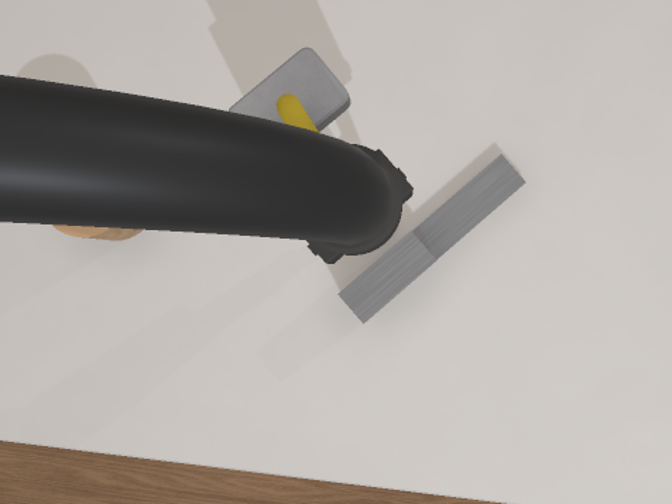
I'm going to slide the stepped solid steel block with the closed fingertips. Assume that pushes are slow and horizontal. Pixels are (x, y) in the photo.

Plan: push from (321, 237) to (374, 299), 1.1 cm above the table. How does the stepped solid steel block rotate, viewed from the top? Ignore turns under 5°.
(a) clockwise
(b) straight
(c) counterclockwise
c
